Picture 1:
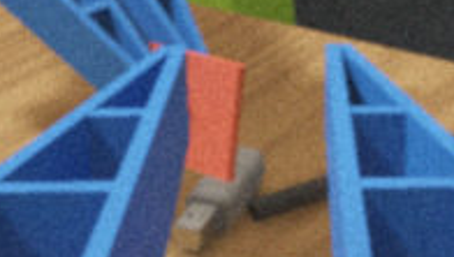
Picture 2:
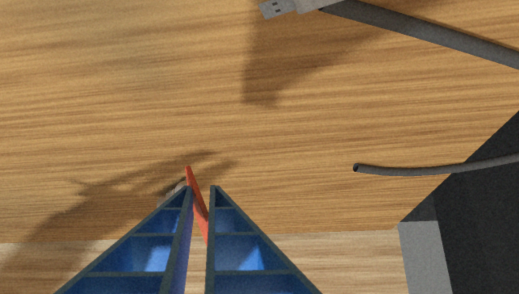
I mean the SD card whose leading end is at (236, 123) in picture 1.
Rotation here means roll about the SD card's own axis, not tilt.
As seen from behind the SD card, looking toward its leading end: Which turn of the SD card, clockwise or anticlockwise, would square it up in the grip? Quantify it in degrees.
19.9 deg clockwise
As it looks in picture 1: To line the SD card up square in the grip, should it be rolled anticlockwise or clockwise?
Anticlockwise
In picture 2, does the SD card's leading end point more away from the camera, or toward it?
Away
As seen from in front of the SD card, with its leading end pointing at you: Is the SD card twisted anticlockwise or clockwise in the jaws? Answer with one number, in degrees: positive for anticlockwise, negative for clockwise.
-19.9
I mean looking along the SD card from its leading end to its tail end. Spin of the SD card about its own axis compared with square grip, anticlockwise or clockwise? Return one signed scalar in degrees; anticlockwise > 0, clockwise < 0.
-19.9
